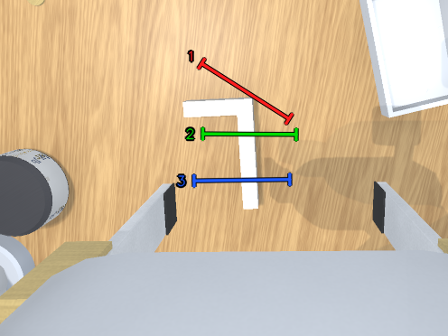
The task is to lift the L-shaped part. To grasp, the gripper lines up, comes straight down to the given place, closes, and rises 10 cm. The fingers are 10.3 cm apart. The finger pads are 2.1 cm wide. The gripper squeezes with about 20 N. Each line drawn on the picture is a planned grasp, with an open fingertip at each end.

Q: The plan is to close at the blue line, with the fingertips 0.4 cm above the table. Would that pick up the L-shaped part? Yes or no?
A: Yes
